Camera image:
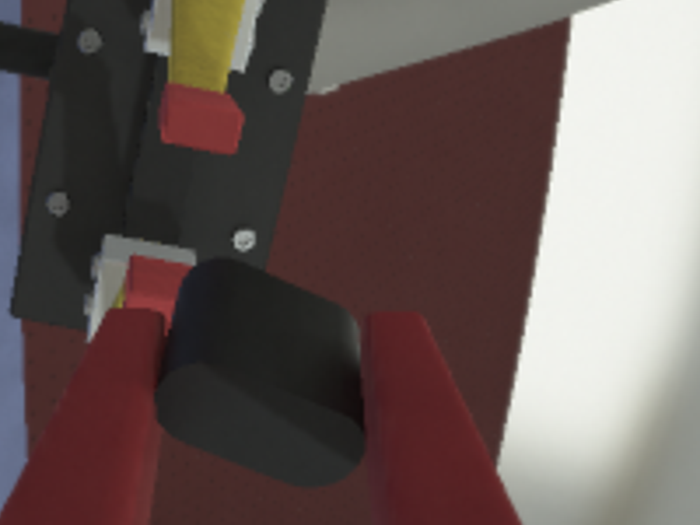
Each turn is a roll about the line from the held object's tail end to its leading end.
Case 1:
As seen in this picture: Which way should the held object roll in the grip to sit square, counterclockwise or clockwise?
counterclockwise

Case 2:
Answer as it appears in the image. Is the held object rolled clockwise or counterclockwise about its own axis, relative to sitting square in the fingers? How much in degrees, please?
clockwise, 26°

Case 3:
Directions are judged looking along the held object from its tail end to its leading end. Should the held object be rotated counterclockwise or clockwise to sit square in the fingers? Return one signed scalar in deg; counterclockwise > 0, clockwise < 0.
26

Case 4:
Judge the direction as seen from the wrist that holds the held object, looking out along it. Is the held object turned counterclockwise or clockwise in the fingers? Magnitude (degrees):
clockwise, 26°
